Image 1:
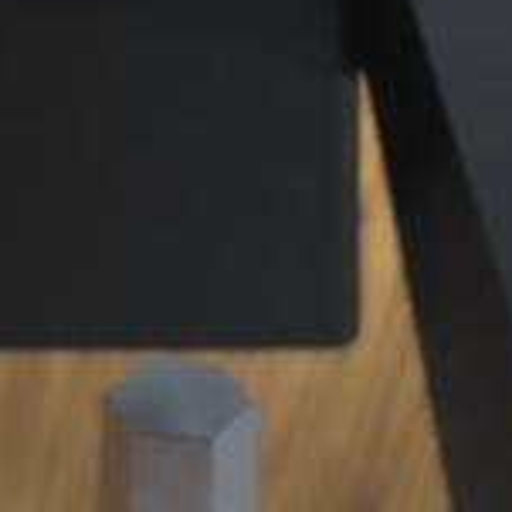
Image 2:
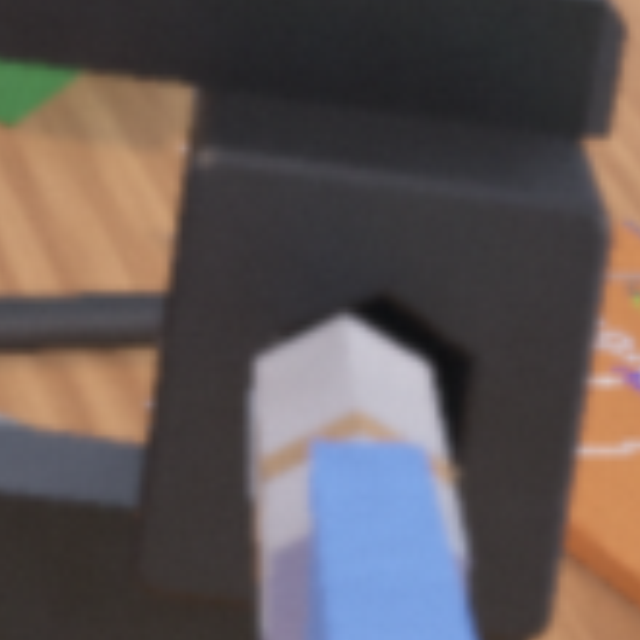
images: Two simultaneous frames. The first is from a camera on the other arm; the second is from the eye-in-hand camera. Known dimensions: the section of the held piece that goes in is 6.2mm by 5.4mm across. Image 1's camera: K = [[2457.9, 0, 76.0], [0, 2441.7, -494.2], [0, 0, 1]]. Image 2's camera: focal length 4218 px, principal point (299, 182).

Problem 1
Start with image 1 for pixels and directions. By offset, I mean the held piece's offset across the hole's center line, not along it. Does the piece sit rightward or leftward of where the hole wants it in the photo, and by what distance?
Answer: Rightward, 1.0 mm
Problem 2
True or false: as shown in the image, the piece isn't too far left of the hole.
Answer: True
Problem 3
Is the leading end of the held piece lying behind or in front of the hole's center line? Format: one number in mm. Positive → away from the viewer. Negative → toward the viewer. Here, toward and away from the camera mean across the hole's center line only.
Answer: -1.2
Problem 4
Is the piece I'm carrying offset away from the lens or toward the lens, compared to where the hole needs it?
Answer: It's offset toward the lens.
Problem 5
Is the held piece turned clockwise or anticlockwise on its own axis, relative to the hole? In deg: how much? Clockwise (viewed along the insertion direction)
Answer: Anticlockwise, 5.5°
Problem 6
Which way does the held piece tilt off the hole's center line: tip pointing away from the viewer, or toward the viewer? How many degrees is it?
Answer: Toward, 2.1°
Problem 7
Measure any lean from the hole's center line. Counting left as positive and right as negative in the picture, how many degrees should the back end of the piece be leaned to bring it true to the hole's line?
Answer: -2.5°
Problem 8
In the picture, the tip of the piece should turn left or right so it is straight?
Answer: left
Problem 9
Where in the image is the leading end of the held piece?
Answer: (179, 396)
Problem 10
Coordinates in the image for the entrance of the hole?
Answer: (151, 262)
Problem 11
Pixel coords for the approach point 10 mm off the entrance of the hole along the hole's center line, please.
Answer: (155, 491)
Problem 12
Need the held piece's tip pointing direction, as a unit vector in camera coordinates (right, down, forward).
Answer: [0.02, -0.97, -0.22]
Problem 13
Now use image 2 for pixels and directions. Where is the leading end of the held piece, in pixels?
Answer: (338, 407)
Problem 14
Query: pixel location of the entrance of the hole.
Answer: (369, 403)
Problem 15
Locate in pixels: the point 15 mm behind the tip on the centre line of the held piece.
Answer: (360, 568)
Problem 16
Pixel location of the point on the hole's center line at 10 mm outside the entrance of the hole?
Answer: (375, 486)
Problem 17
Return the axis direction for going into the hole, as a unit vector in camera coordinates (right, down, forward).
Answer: [0.00, -0.20, 0.98]
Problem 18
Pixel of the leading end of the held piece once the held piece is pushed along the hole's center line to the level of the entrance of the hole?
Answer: (337, 368)
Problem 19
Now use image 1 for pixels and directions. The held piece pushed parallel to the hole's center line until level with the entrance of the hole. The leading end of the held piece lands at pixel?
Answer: (178, 277)
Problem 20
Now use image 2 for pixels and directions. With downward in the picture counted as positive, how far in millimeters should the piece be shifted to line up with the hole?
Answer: +1.2 mm
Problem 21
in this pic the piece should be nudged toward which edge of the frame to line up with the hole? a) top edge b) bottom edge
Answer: b
